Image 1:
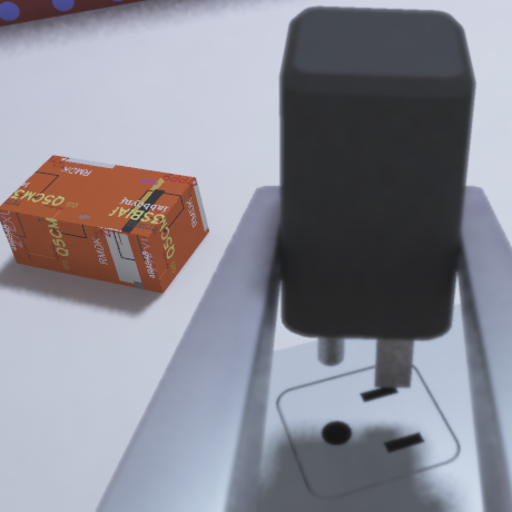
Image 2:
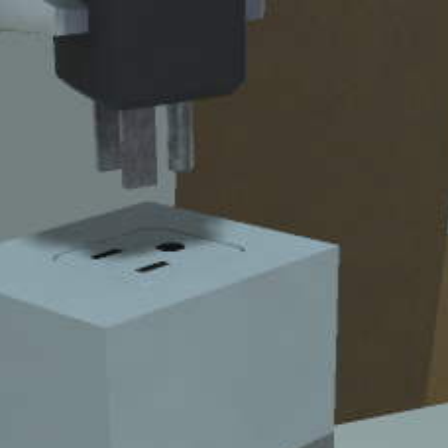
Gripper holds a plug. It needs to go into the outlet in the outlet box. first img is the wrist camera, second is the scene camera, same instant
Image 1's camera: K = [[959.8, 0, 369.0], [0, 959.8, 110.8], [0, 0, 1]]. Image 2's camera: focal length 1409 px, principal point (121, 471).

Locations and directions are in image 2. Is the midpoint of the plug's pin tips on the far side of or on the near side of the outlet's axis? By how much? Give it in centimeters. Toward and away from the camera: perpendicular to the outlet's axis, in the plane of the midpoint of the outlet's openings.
0.1 cm to the near side

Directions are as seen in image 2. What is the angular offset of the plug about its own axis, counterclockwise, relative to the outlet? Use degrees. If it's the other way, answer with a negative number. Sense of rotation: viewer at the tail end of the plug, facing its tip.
-21

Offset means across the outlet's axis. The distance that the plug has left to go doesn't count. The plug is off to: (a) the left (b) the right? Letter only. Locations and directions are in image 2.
b

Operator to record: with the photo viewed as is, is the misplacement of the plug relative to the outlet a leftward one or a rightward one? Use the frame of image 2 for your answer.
Rightward

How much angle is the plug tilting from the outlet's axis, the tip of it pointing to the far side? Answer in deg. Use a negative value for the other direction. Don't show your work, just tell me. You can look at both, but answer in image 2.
3

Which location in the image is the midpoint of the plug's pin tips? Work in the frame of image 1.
(363, 359)

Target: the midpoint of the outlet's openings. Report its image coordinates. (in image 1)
(366, 424)

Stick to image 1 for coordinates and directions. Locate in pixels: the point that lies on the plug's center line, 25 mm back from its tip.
(368, 247)

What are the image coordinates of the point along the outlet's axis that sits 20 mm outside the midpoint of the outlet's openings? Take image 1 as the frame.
(367, 346)

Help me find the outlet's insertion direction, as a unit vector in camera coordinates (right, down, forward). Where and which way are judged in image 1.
[-0.02, 0.86, 0.51]

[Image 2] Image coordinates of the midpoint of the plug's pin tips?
(152, 173)

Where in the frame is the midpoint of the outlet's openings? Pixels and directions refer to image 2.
(148, 254)

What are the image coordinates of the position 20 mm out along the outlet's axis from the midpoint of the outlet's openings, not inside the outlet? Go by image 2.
(145, 149)

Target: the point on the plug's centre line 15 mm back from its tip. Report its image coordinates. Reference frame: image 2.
(149, 92)

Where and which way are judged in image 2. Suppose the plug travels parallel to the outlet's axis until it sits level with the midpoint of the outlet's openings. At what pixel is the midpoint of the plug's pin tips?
(154, 255)

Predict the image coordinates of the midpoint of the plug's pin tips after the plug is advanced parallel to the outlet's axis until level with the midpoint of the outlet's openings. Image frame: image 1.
(362, 419)

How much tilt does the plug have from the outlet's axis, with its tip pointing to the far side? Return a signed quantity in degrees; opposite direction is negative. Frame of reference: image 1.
-3

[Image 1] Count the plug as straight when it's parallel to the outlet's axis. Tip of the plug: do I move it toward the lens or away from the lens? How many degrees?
Away from the lens, 3°
